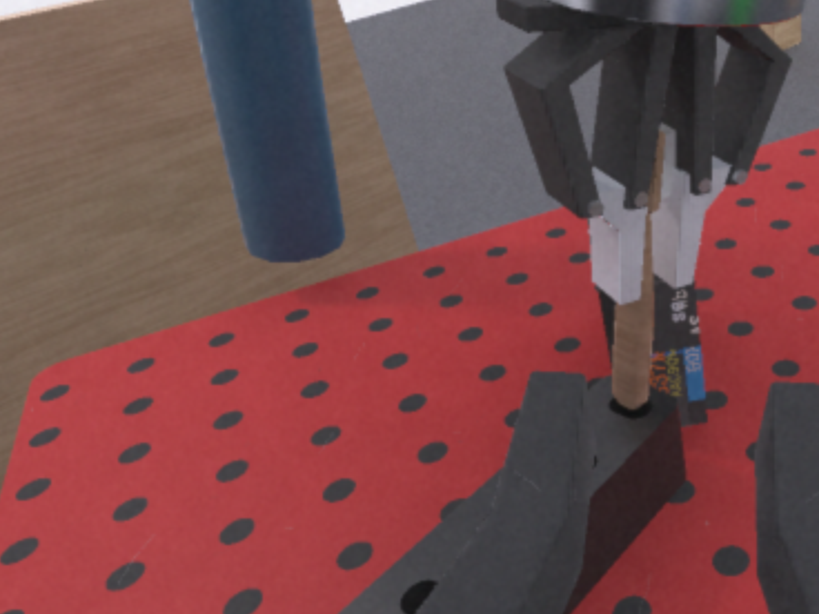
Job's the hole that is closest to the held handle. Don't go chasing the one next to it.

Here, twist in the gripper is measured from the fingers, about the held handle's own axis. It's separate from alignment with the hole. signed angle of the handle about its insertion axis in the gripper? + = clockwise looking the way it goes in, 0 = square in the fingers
-19°
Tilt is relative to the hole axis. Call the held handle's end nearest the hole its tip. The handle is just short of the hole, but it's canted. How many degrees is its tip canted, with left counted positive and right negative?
+10°
